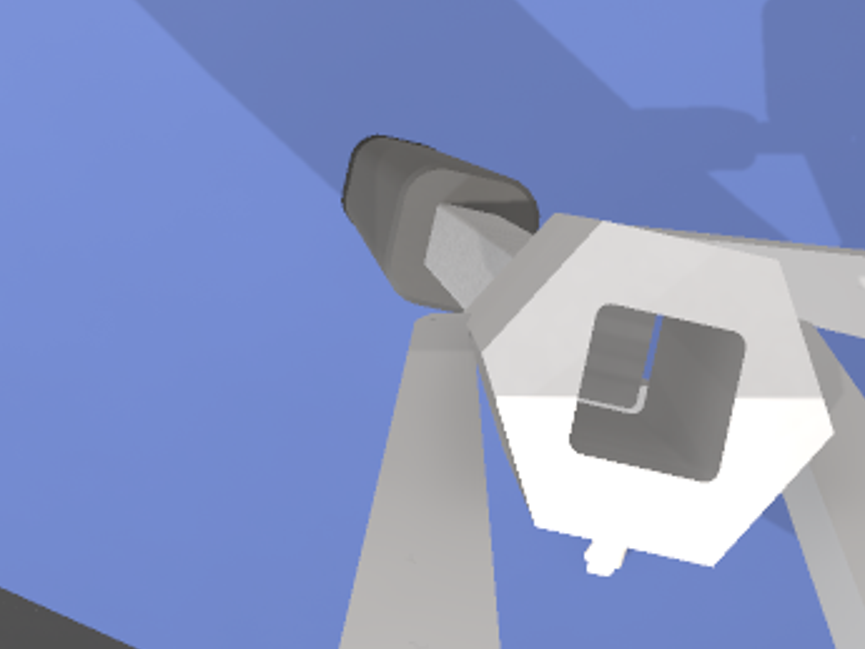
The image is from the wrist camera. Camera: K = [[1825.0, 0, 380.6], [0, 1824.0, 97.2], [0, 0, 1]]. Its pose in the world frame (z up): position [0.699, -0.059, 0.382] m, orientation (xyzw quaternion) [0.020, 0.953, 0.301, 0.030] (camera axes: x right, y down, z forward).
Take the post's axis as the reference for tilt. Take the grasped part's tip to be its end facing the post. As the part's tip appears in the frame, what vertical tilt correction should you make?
Tip tilted up
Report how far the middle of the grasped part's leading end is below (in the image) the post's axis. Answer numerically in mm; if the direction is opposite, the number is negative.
-0.1
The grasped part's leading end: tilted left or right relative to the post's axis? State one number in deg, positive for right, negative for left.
3.8
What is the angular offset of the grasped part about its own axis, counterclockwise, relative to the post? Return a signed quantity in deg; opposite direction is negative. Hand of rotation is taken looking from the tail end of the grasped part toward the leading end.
0.0
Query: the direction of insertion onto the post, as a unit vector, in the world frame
[0.13, 0.56, -0.82]
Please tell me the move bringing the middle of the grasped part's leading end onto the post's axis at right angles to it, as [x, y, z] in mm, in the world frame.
[0.0, 0.1, 0.1]
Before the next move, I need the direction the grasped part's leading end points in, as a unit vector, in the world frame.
[0.06, 0.61, -0.79]
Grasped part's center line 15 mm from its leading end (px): (630, 371)
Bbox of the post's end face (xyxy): [528, 278, 659, 410]
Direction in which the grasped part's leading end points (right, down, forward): [0.01, 0.05, 1.00]
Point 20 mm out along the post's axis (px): (669, 404)
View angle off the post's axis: 12.8 degrees
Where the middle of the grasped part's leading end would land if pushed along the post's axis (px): (594, 343)
